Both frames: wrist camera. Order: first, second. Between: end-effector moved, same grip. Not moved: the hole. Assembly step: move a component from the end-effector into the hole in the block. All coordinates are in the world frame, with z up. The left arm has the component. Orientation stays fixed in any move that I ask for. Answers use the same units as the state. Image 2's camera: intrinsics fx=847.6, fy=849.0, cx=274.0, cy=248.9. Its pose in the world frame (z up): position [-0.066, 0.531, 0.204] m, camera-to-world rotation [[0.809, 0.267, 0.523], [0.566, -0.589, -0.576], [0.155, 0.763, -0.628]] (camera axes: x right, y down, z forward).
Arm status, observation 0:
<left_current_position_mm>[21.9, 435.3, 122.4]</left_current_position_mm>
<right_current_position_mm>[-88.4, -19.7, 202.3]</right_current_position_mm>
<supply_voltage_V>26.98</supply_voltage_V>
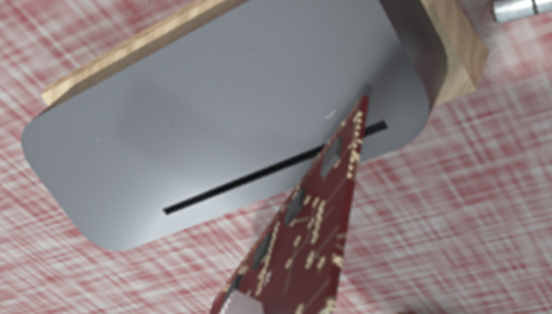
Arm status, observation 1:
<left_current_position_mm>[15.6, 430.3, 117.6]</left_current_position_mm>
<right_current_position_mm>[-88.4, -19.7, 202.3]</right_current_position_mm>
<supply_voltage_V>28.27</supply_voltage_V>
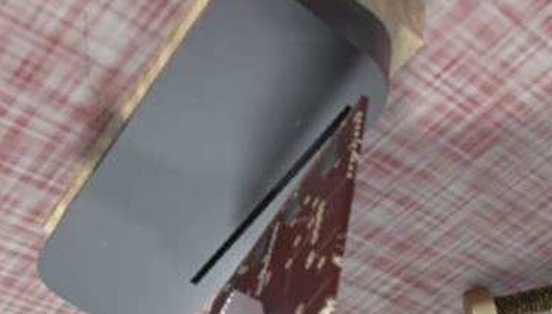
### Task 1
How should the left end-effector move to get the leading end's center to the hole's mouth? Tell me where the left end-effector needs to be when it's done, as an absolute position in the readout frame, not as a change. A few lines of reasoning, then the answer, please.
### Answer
Now at [15.6, 430.3, 117.6]
Move by [4.3, -10.5, -12.3]
x: 15.6 + 4.3 = 19.9
y: 430.3 - 10.5 = 419.8
z: 117.6 - 12.3 = 105.3
Final answer: [19.9, 419.8, 105.3]
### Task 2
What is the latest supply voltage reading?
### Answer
28.27 V
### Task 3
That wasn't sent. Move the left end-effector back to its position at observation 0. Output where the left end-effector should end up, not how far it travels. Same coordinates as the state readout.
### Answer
[21.9, 435.3, 122.4]
